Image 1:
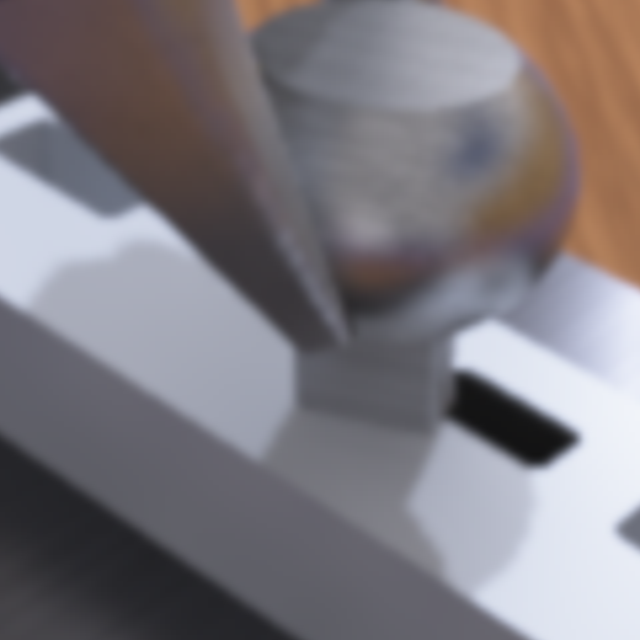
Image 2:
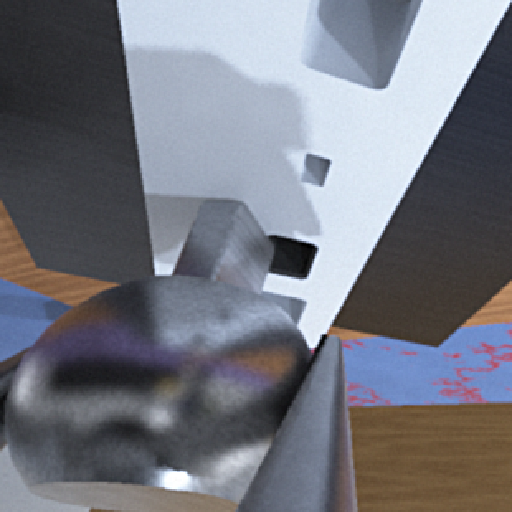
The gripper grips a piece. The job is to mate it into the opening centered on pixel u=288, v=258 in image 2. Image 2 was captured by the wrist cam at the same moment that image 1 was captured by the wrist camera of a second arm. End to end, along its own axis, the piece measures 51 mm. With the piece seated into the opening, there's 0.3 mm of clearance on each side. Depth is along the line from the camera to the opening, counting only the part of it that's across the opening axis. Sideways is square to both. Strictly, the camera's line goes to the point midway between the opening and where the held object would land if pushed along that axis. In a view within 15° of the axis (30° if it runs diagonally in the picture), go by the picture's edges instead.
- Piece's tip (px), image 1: (372, 404)
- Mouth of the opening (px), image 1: (498, 417)
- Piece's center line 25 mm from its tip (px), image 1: (378, 242)
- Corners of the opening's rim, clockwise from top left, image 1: (417, 397), (462, 368), (580, 437), (536, 468)
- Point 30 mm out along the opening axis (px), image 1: (521, 230)
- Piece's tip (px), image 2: (241, 226)
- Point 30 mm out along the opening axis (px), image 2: (244, 391)
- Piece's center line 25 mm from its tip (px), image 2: (199, 341)
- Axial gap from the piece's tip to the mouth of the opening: 0.7 mm
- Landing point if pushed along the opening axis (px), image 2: (242, 223)
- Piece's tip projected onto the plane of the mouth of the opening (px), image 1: (372, 408)
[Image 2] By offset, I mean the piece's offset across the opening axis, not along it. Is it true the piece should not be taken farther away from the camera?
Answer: No
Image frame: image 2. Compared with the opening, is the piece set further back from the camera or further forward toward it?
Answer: Further forward
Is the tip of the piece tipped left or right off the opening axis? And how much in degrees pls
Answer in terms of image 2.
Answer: 1° left
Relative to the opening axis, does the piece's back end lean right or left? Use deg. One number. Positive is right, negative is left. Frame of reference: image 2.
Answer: 1
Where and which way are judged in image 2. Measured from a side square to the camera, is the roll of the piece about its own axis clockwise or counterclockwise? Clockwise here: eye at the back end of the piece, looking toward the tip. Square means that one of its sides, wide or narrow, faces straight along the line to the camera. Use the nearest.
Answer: Counterclockwise
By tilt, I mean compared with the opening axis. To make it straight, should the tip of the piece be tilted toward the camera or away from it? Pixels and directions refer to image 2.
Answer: The tip should be tilted 3° toward the camera.
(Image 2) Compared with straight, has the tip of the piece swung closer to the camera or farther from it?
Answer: farther
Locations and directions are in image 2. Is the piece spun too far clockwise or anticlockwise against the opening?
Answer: anticlockwise
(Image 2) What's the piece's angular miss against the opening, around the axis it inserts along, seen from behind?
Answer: 25 degrees counterclockwise
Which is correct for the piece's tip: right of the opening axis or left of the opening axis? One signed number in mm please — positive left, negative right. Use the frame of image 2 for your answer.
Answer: 11.7
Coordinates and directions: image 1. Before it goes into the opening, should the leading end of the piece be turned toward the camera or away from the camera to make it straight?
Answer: away
